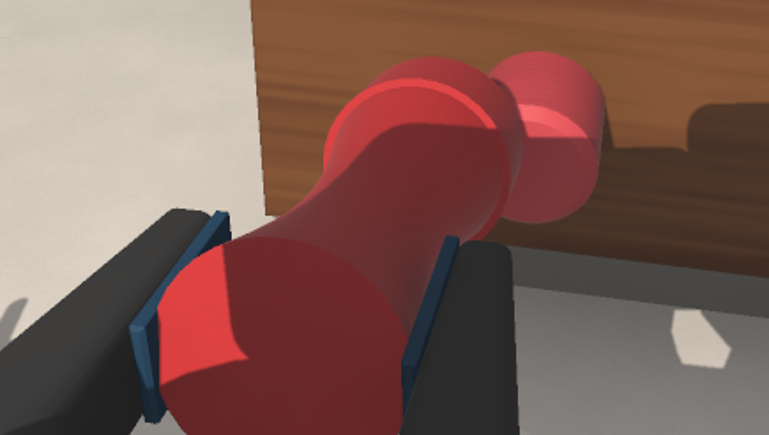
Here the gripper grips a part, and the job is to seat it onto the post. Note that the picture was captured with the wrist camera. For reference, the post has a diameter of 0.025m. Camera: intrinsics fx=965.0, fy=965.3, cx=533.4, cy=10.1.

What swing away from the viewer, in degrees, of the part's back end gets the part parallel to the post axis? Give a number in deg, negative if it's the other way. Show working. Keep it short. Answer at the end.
Leading end at [436, 141]
50 mm back along its center line: [343, 273]
If it were straight, that would be at [350, 354]
The difference has a component of 67.1 px toward the viewer
At about 6.13 px/mm, that's 67.1 / 6.13 = 10.9 mm
Its back end leans asin(10.9 / 50) = 13° that way, so its leading end points away from the viewer
Answer: 13

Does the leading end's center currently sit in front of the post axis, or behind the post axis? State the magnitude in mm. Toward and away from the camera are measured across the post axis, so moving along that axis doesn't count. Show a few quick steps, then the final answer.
Leading end at [436, 141], post at [526, 172]
Gap along the axis ≈ 3.5 mm
Pushed straight on, it lands at [440, 130]
Its miss has a component of 13.9 px toward the viewer
Scale that way ≈ 4.78 px/mm
Offset = 13.9 / 4.78 = 2.9 mm
Answer: in front, 2.9 mm

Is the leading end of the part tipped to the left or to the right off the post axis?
right

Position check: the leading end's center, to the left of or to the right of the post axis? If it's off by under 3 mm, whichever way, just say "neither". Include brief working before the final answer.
Leading end at [436, 141], post at [526, 172]
Gap along the axis ≈ 3.5 mm
Pushed straight on, it lands at [440, 130]
Its miss has a component of 94.1 px to the left
Scale that way ≈ 5.7 px/mm
Offset = 94.1 / 5.7 = 16.5 mm
Answer: left
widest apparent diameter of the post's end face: 119 px
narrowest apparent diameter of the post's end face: 99 px
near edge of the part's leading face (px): [461, 61]
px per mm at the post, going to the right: 5.7
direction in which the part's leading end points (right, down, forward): [0.13, -0.19, 0.97]
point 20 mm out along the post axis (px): [510, 243]
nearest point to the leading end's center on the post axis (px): [523, 183]
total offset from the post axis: 16.8 mm
